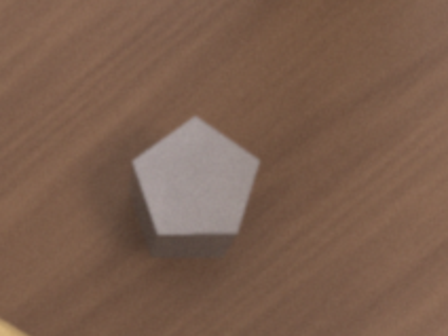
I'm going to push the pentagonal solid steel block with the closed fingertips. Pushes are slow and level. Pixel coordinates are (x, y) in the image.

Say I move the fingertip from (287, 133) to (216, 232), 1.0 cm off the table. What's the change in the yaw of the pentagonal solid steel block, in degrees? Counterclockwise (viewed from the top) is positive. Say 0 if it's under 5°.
-45

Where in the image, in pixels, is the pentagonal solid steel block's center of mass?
(191, 195)

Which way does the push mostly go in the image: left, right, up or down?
down
